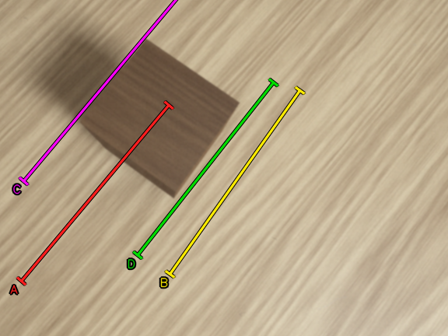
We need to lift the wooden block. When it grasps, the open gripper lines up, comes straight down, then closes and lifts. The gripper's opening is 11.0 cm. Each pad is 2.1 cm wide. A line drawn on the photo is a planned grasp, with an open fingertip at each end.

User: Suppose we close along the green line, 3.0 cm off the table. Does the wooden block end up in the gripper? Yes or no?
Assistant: Yes
